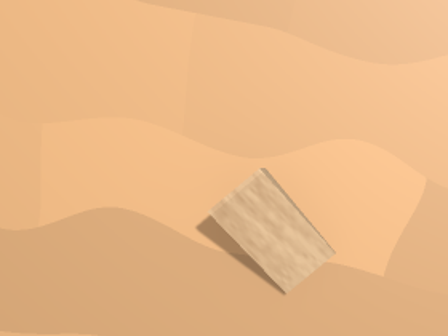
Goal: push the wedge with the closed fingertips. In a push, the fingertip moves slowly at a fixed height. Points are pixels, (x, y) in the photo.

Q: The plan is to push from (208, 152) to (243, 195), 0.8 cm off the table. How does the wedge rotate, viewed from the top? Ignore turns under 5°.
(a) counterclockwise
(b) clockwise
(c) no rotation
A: c
